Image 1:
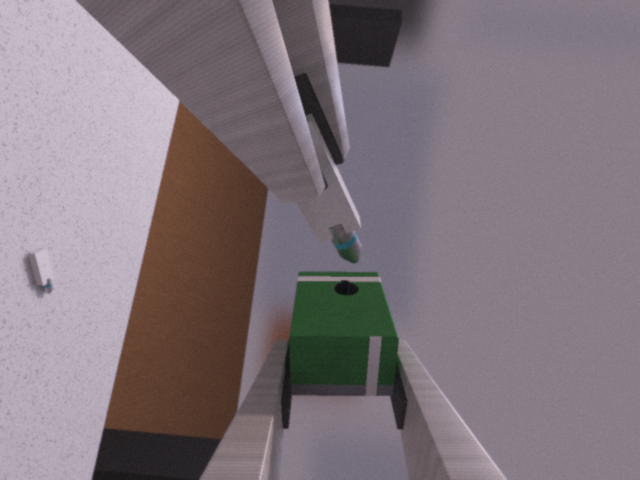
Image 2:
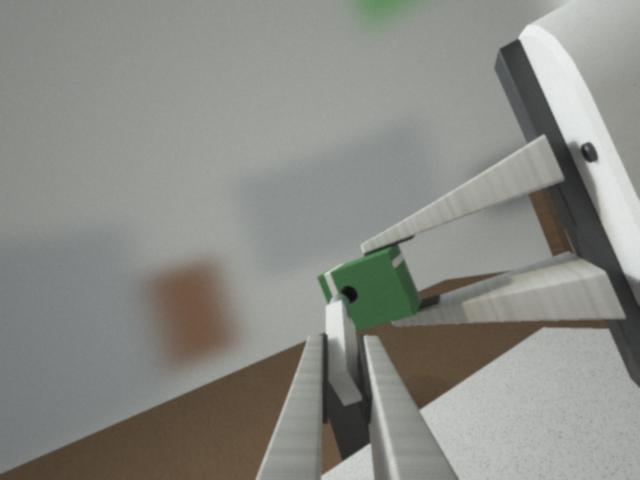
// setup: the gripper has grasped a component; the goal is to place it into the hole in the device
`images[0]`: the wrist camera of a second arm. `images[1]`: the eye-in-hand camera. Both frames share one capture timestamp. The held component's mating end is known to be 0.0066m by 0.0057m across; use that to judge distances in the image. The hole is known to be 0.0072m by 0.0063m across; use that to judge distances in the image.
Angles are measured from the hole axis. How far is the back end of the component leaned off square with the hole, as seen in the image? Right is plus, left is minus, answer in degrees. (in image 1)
-23.1°
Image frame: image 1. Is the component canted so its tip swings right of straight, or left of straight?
Right
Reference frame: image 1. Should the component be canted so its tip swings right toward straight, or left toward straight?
Left
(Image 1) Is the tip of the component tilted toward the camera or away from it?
away
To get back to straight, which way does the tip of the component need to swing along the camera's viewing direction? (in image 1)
Toward the camera
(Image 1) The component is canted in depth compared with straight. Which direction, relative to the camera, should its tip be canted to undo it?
Toward the camera
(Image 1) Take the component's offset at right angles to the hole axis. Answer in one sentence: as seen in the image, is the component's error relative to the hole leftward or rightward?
Its error is rightward.
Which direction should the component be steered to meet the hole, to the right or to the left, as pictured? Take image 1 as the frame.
It should be steered to the left.
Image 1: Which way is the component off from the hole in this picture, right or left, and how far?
Right, 1.9 mm
